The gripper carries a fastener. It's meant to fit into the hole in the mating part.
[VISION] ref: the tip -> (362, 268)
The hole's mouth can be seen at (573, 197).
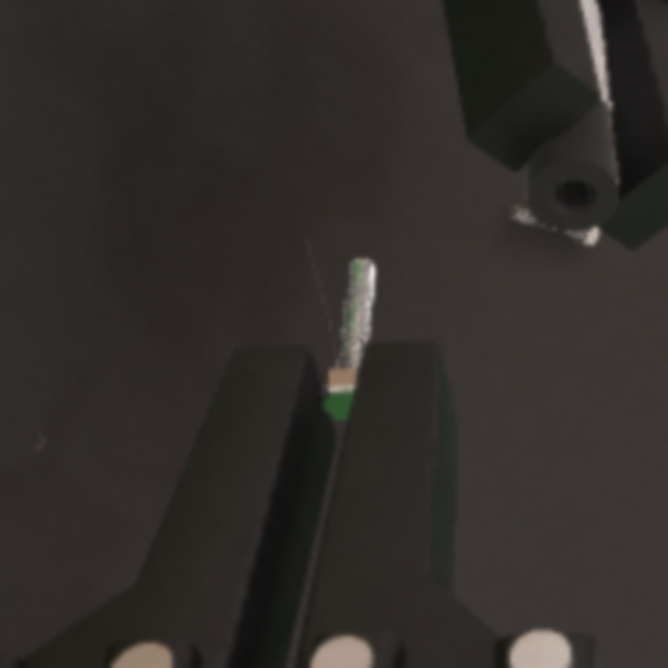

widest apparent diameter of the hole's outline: 37 px
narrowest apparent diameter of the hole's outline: 29 px
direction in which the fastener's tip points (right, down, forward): [-0.09, -0.67, 0.74]
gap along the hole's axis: 0.20 cm
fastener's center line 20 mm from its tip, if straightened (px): (349, 398)
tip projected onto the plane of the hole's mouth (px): (363, 257)
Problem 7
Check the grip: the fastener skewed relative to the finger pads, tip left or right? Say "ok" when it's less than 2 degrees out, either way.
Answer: left
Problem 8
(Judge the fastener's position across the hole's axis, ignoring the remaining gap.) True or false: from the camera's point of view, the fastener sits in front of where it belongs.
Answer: False
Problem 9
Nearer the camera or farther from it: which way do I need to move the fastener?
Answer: Nearer the camera.
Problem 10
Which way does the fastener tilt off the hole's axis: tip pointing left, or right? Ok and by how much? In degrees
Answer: right, 0.5 degrees
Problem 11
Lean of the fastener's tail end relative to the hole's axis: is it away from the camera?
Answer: no
